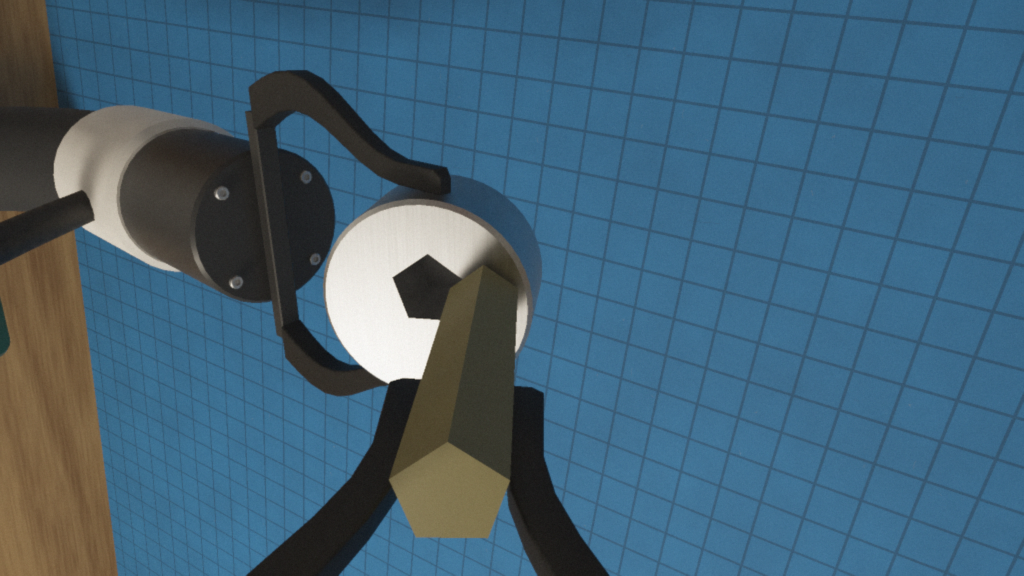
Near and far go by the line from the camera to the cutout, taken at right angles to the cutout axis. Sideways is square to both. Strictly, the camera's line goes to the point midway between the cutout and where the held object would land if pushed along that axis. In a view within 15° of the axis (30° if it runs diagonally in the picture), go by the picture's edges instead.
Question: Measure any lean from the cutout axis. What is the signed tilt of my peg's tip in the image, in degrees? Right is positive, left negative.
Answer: -4.3°
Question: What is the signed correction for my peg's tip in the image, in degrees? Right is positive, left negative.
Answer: 4.3°
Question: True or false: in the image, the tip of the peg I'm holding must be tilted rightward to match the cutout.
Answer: True
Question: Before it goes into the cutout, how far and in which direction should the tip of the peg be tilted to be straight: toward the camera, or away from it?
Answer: 5.1° toward the camera
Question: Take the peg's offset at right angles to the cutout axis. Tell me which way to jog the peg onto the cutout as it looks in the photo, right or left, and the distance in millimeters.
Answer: Left, 15 millimeters
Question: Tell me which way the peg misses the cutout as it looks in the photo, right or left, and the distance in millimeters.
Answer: Right, 15 millimeters
